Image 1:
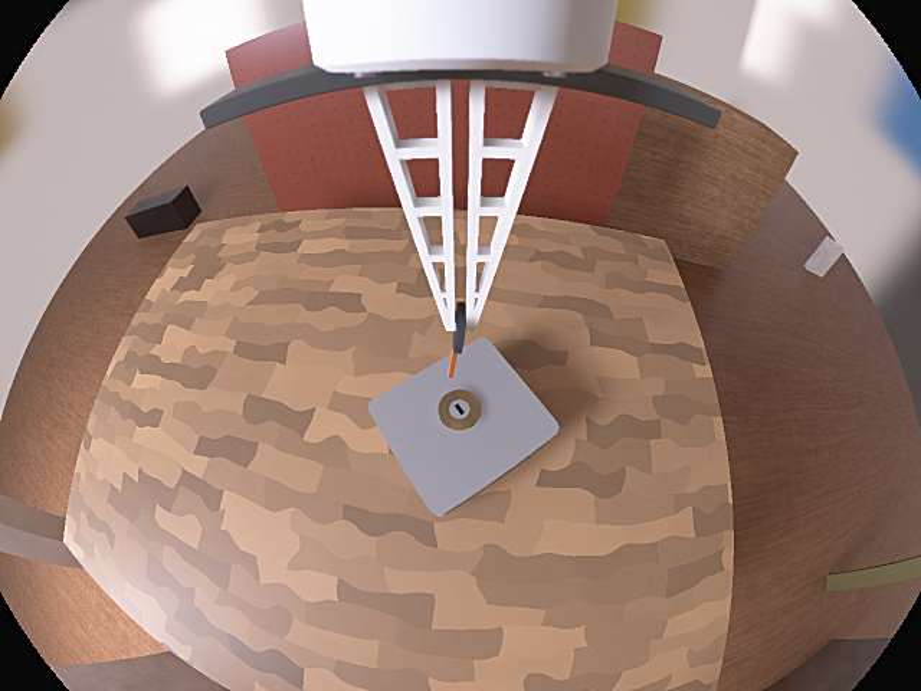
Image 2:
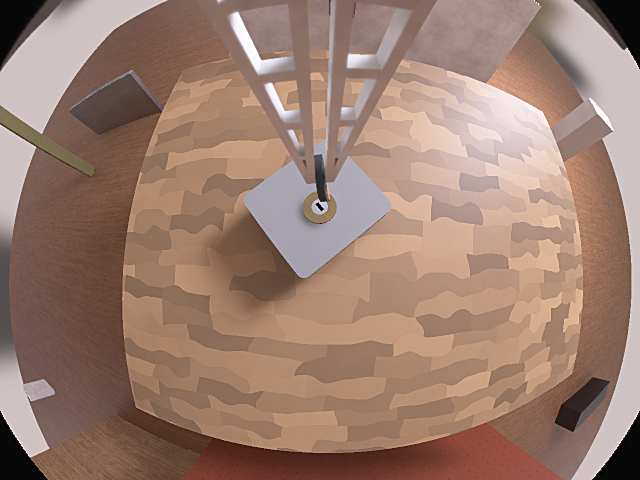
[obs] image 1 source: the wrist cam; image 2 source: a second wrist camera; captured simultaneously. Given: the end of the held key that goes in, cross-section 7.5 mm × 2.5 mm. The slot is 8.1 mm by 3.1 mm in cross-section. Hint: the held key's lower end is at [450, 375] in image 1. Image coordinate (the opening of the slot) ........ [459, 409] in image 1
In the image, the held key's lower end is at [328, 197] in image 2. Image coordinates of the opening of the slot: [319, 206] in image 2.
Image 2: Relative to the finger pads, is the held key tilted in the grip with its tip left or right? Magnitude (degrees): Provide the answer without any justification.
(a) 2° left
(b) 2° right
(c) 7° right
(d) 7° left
c
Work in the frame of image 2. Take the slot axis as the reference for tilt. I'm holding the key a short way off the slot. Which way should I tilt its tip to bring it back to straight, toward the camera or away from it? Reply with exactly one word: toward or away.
toward
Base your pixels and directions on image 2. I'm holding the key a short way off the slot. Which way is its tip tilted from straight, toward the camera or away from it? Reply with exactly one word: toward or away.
away
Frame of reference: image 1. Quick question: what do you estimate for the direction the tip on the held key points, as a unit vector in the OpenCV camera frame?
[-0.12, 0.61, 0.79]
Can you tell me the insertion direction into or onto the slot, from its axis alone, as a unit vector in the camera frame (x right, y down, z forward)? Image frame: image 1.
[0.00, 0.52, 0.85]
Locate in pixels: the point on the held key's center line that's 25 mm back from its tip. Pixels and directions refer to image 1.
[455, 348]
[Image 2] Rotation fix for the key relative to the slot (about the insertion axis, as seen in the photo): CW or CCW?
CCW
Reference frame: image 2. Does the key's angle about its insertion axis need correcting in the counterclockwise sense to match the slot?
Yes.
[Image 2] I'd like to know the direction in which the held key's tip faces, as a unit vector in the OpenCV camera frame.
[0.12, 0.05, 0.99]
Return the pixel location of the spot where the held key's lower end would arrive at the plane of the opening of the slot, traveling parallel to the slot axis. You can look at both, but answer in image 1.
[451, 399]
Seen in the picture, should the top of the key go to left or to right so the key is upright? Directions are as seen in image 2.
right
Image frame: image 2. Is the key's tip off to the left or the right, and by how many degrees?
The right, 6°
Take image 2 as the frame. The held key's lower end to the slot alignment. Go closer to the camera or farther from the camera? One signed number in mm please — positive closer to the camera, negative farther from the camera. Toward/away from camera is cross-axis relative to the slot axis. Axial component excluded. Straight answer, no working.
-5.9
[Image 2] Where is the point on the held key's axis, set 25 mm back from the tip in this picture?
[324, 187]
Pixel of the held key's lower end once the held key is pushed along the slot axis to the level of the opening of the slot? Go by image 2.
[326, 213]
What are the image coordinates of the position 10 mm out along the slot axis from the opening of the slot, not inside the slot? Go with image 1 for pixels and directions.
[459, 403]
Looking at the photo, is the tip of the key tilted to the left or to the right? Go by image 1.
To the left.
